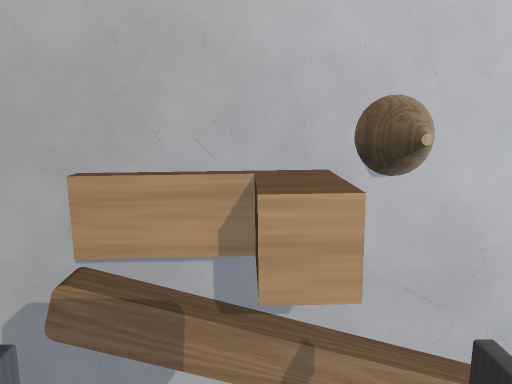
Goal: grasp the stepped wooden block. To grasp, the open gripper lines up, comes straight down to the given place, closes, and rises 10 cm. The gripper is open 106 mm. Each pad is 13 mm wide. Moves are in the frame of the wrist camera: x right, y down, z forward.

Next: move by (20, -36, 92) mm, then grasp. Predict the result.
It's held firmly, and lifts cleanly.
